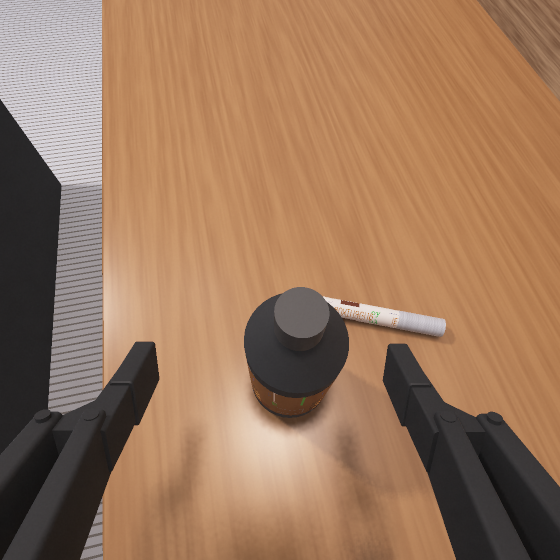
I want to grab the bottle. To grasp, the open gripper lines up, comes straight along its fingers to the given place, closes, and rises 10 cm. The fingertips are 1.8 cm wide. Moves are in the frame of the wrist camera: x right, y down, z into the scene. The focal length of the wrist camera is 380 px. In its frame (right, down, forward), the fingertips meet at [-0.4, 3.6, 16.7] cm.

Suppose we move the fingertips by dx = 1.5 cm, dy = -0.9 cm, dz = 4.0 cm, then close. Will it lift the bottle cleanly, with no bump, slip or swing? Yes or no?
Yes
